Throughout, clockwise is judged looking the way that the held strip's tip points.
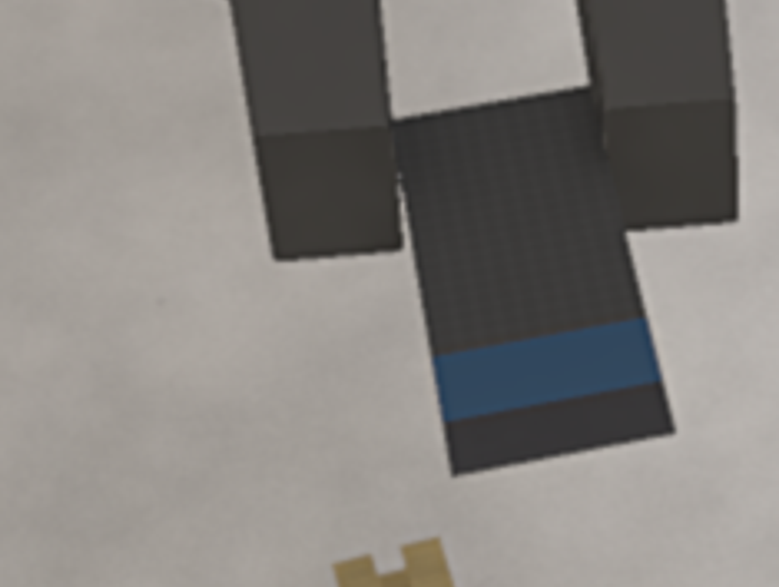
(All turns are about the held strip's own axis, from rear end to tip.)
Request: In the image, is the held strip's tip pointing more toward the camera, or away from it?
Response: Toward
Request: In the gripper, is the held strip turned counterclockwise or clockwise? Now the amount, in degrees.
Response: 5° clockwise
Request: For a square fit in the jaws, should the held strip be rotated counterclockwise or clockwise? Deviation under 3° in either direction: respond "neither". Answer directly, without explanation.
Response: Counterclockwise
